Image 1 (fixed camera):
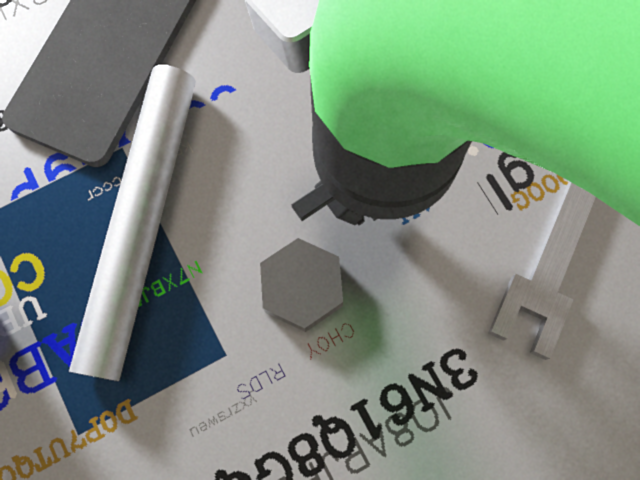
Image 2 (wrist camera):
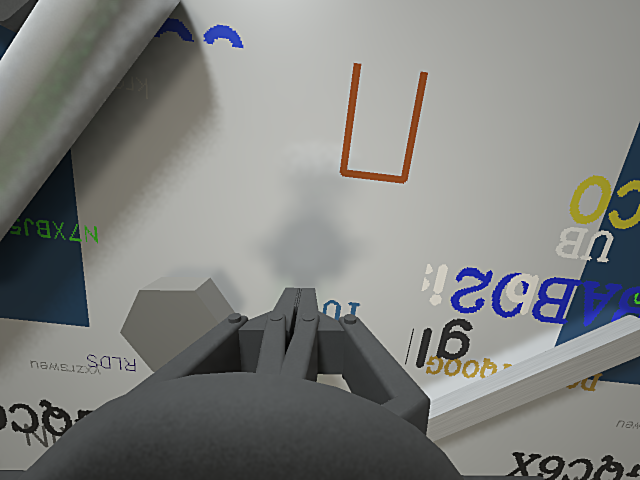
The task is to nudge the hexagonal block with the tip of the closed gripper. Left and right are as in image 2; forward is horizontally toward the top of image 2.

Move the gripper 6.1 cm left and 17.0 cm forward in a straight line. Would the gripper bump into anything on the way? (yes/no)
yes
